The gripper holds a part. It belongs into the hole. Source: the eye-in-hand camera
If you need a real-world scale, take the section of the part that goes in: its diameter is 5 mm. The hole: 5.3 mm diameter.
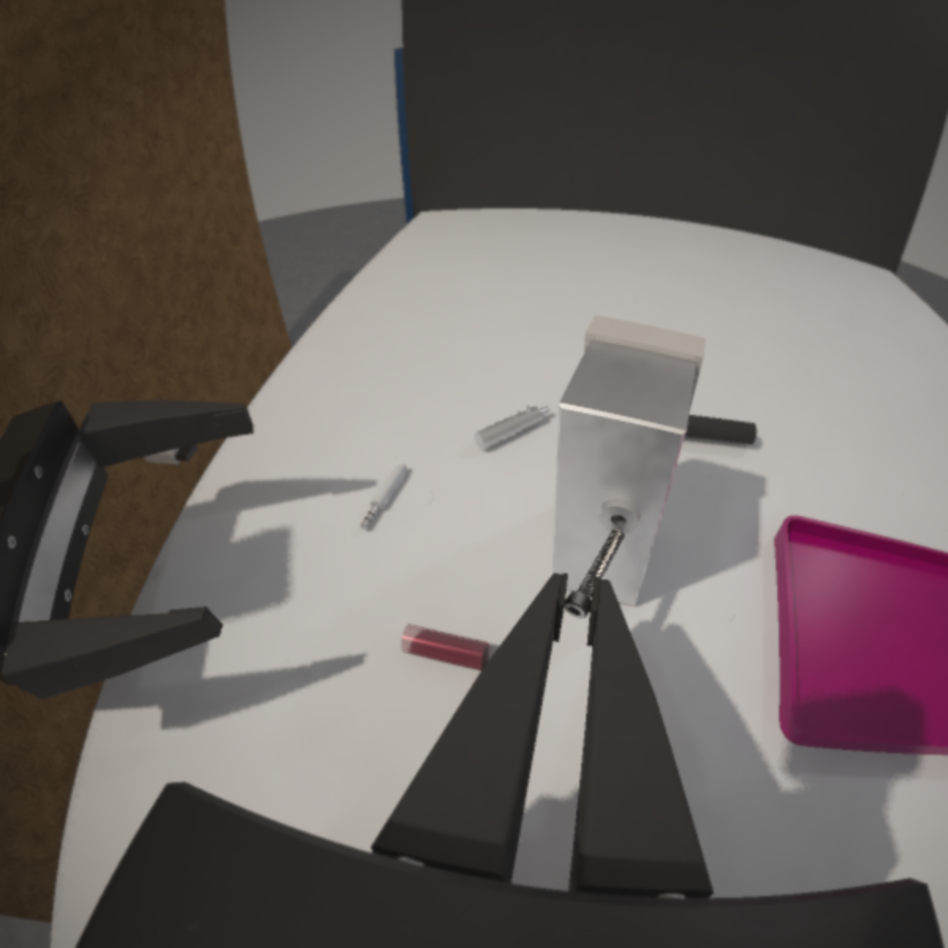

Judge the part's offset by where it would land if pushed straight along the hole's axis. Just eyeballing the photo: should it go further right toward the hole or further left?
It should go further left.

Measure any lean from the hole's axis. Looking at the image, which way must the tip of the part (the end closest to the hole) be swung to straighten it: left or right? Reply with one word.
left

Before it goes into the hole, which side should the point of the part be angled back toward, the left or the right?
It should be angled back toward the left.

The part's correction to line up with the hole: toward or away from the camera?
Toward

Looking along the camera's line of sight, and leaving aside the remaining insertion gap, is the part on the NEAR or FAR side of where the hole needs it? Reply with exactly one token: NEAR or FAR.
FAR
